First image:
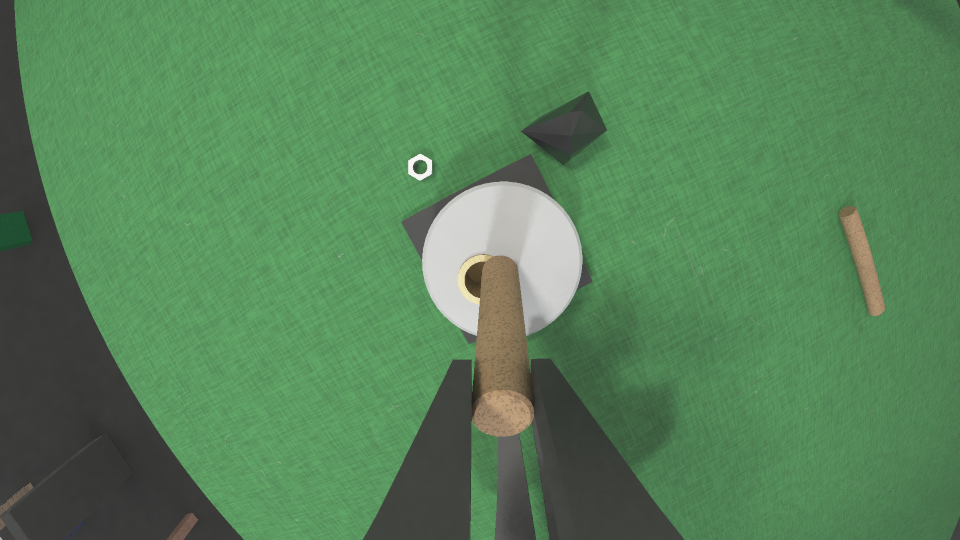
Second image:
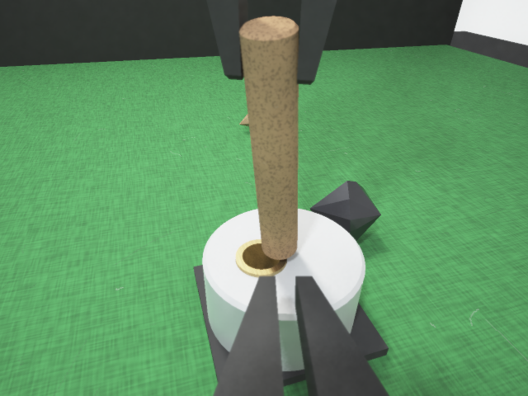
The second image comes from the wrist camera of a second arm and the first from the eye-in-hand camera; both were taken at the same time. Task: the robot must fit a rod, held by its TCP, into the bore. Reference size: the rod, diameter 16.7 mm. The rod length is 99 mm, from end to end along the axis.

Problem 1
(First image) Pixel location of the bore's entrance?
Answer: [483, 280]
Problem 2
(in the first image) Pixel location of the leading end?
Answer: [500, 271]
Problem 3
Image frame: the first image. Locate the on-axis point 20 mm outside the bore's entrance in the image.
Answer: [484, 290]
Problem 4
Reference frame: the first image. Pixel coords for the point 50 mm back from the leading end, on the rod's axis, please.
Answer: [501, 325]
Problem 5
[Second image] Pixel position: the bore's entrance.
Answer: [261, 255]
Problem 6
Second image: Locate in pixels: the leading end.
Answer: [279, 246]
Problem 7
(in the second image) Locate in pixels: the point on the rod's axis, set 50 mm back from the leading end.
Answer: [275, 162]
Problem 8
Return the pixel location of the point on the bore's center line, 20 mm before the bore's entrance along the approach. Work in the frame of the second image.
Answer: [262, 221]
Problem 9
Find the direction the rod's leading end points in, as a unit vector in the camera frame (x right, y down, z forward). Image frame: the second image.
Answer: [0.06, 0.72, 0.69]
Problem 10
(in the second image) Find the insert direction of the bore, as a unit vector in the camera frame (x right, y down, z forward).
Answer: [-0.02, 0.83, 0.55]
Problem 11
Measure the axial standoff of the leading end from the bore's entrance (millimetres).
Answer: 2.9 mm
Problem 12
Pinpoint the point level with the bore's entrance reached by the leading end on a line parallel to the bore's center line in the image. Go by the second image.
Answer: [279, 251]
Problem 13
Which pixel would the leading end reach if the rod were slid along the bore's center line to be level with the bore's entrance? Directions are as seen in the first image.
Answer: [499, 270]
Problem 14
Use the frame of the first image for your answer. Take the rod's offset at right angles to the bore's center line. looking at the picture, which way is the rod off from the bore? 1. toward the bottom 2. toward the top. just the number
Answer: 2
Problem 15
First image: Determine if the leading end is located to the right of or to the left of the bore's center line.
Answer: right
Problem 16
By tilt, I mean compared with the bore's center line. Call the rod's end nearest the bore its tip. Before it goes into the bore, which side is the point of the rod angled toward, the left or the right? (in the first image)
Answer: It's angled toward the right.
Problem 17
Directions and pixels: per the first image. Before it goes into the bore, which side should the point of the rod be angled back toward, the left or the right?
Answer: It should be angled back toward the left.
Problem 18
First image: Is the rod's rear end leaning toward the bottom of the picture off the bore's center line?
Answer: yes
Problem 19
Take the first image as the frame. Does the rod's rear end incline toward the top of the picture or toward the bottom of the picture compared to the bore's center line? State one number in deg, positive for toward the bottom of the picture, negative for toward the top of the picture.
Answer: +11
